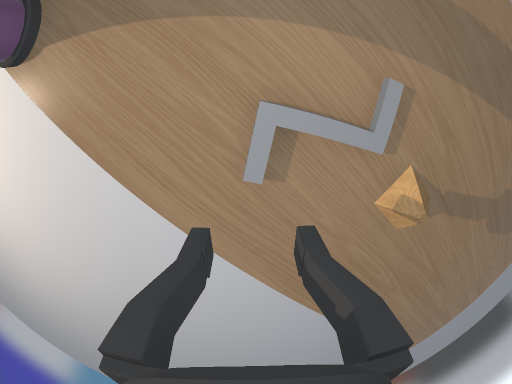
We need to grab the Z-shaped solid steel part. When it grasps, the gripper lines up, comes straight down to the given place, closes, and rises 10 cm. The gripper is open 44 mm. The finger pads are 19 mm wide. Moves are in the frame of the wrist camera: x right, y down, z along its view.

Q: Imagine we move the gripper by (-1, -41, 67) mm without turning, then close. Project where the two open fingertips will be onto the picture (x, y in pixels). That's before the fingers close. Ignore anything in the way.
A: (226, 174) and (280, 173)

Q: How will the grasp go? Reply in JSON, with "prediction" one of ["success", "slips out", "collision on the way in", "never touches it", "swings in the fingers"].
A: {"prediction": "never touches it"}

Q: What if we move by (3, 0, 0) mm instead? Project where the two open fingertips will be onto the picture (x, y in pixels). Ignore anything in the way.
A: (217, 241) and (300, 240)

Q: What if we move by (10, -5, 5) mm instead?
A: (230, 232) and (311, 229)

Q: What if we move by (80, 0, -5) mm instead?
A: (361, 240) and (420, 233)

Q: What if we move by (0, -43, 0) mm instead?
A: (211, 159) and (295, 158)

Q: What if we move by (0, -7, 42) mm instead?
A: (222, 218) and (285, 217)

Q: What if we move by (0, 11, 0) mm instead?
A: (212, 260) and (294, 259)

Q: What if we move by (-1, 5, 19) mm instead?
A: (216, 242) and (288, 241)

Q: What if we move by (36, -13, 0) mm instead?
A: (280, 217) and (357, 214)
